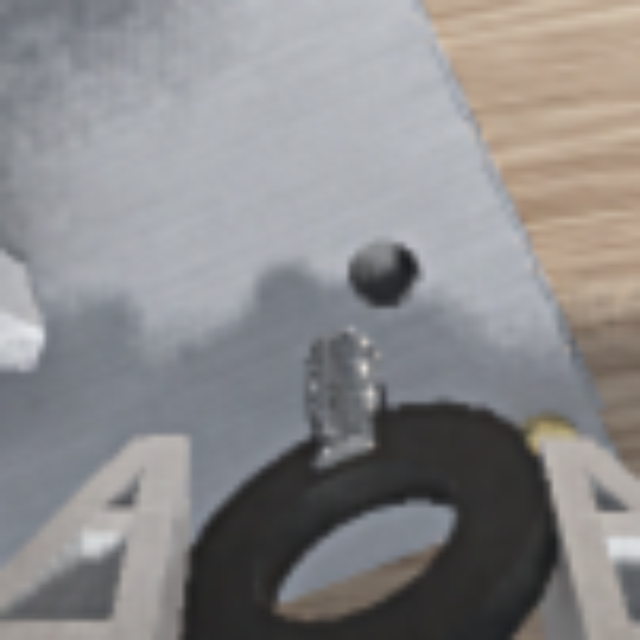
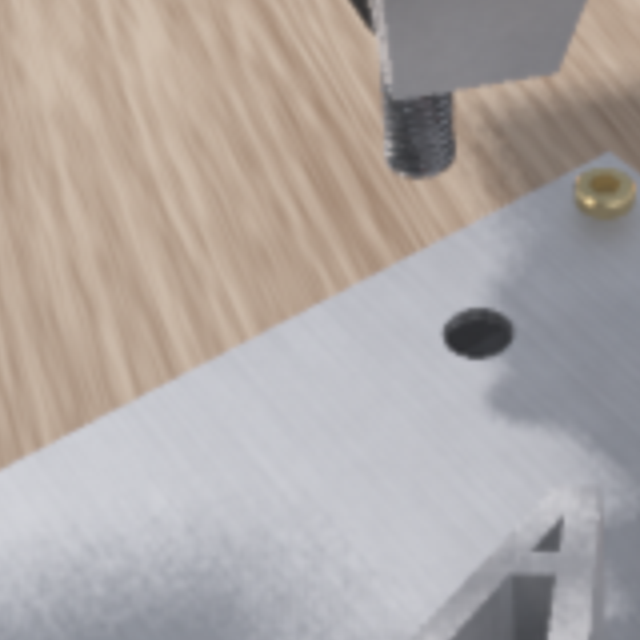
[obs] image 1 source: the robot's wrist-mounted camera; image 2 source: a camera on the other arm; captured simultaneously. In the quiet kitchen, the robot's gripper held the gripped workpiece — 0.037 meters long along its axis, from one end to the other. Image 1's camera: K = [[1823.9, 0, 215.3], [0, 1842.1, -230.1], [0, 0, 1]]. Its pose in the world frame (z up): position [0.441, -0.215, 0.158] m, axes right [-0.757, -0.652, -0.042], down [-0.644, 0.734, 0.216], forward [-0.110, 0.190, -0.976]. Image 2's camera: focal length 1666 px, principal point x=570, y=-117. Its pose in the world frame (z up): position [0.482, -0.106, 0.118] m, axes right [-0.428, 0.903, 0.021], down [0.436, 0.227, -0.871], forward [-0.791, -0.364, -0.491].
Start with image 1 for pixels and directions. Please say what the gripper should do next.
Move the gripped workpiece 3.9 mm right and 6.1 mm farther from the camera. Then guide it straight in.
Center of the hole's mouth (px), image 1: x=384, y=274
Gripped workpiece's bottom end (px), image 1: x=343, y=363
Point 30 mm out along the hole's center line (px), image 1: x=403, y=469
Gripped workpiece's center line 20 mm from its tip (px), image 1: x=360, y=523
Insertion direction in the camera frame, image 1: [0.04, -0.22, 0.98]
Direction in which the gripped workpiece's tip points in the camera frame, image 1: [0.01, -0.21, 0.98]
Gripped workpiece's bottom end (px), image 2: x=420, y=158
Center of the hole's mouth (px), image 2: x=478, y=333
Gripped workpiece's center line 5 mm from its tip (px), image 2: x=418, y=108
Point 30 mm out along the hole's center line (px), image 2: x=475, y=69
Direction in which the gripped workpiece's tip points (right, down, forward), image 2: [-0.01, 0.88, 0.47]
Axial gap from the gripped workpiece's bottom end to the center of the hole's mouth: 25.1 mm
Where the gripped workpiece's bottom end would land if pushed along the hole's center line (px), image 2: x=426, y=379
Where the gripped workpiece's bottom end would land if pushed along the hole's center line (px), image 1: x=336, y=215

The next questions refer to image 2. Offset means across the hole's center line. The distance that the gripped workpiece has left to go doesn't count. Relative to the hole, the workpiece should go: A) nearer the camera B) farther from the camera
B

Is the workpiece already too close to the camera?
Yes
